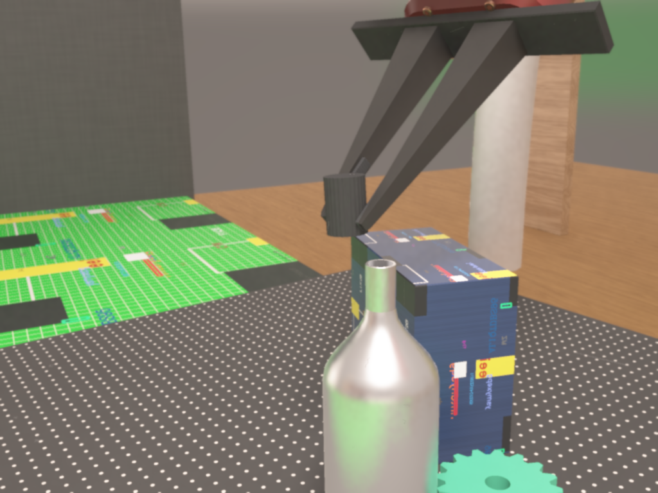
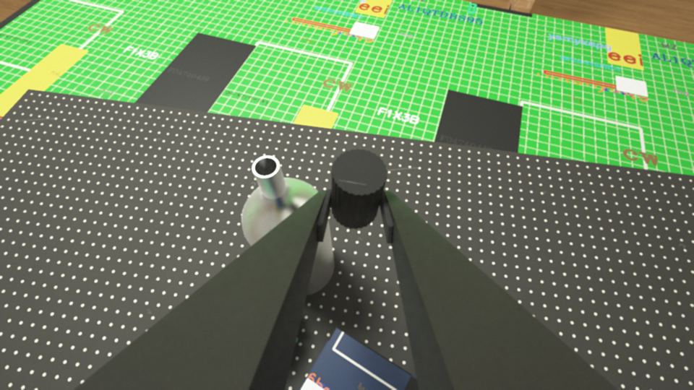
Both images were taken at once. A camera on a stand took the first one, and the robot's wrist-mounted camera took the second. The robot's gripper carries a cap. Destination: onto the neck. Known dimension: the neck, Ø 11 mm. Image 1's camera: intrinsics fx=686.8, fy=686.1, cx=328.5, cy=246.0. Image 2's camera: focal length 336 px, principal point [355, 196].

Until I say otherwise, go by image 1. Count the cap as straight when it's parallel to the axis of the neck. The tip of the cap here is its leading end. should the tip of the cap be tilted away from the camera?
yes
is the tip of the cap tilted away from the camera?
no
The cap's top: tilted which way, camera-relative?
Away from the camera.
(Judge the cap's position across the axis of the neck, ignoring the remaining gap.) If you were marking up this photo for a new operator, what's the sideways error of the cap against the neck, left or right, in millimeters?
Left, 12.7 mm
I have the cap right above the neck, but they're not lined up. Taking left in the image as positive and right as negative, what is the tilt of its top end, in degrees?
3°
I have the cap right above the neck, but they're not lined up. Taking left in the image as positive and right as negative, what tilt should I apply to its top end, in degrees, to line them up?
-3°
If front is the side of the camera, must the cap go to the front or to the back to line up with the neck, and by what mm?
To the front, 38.5 mm.
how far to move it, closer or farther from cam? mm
closer, 38.5 mm
